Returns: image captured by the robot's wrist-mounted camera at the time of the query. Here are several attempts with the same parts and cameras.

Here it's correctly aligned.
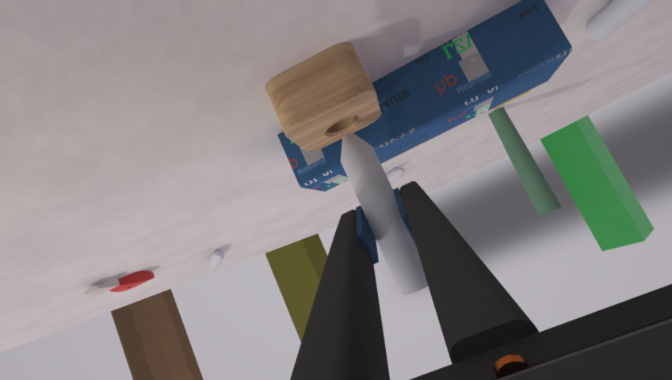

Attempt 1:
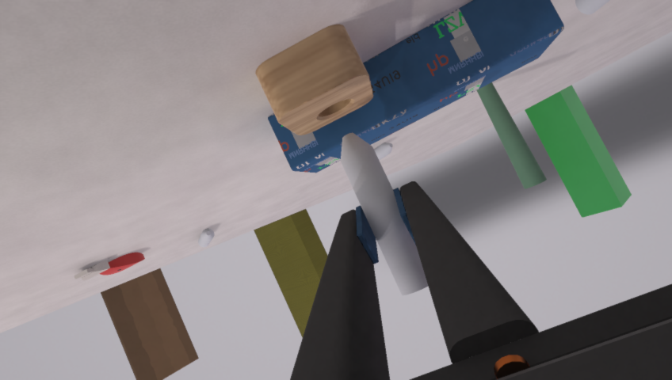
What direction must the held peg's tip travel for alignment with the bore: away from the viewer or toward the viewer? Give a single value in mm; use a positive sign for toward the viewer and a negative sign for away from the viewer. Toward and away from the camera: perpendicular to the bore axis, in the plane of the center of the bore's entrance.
2.3
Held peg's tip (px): [347, 135]

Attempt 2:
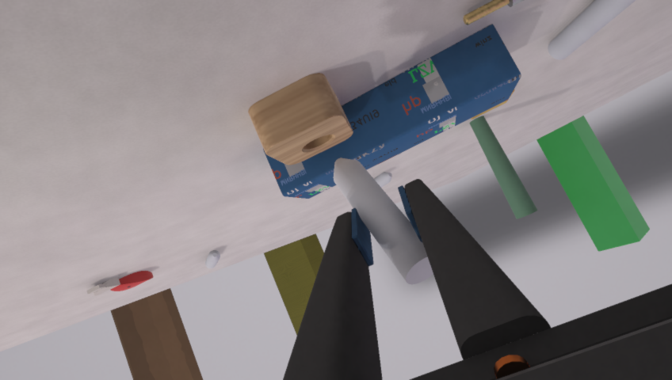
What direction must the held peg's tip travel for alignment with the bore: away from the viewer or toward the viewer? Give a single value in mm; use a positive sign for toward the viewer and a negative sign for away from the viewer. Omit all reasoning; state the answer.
-1.4
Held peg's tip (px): [339, 162]

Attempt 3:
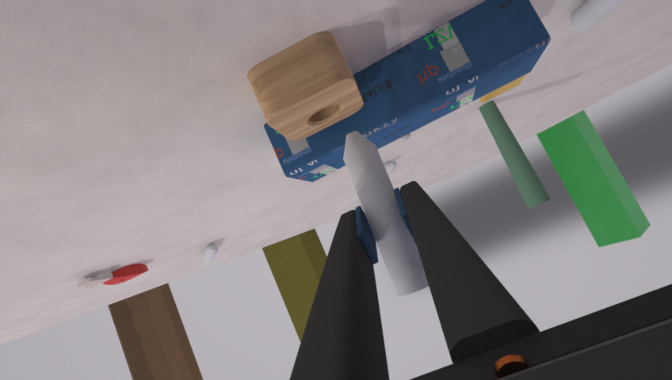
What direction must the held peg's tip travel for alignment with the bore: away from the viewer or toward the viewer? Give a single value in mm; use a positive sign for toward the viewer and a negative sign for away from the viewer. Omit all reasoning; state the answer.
-1.2
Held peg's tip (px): [351, 133]

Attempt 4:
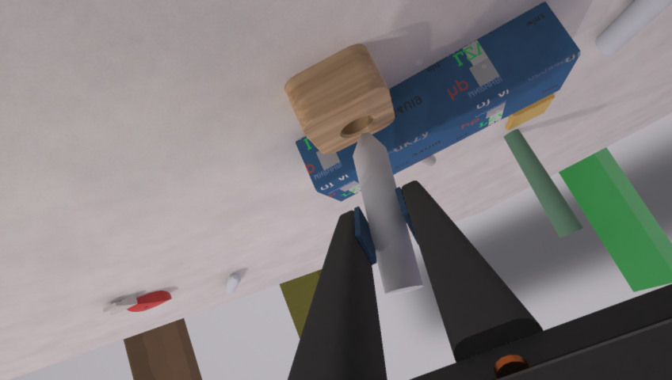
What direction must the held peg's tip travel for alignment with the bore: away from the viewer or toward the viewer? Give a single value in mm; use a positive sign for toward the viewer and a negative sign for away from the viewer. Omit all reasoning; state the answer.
1.8
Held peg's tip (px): [365, 135]

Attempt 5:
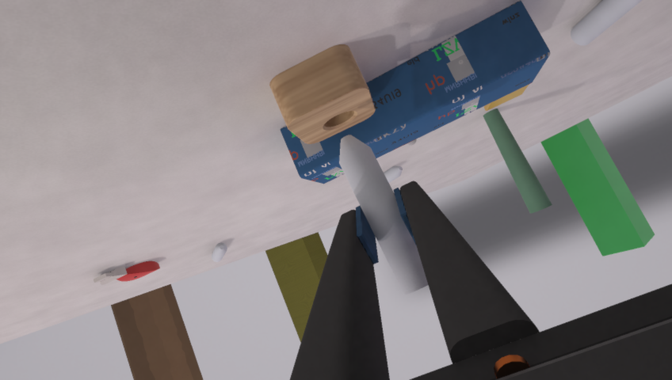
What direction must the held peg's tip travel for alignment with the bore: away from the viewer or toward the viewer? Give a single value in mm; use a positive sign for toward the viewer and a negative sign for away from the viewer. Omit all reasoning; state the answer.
-11.7
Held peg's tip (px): [346, 138]

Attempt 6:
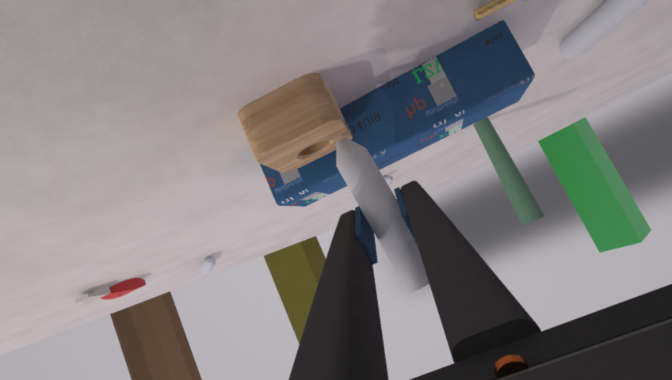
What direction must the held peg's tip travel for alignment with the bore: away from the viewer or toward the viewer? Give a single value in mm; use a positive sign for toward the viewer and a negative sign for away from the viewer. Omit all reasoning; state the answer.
-3.5
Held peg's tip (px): [341, 140]

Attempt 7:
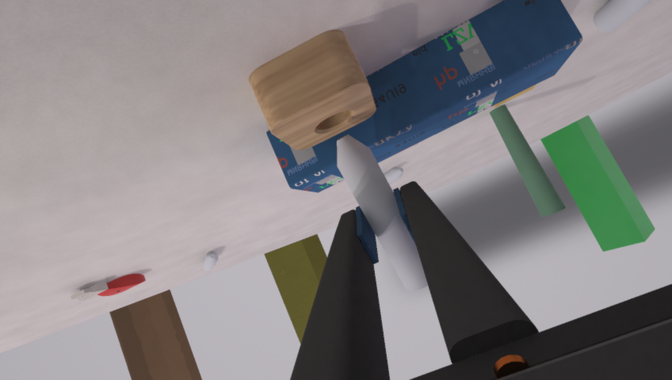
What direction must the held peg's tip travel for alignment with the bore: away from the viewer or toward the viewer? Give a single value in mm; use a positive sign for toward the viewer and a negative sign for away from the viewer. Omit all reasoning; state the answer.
1.7
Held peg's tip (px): [342, 137]
